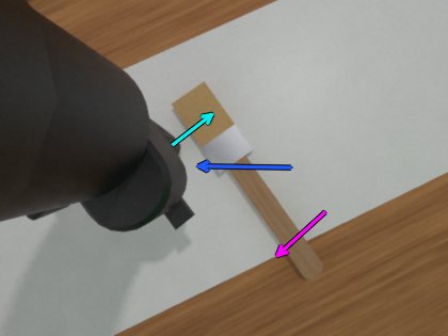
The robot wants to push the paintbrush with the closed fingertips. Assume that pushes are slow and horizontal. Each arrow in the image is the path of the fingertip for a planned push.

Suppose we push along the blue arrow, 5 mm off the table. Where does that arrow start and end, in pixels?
From [290, 167] to [198, 166]

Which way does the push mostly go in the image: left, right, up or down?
left

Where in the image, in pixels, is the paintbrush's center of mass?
[241, 168]

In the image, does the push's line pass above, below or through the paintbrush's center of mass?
Through it

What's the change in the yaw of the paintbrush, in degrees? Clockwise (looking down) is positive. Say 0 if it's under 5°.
0
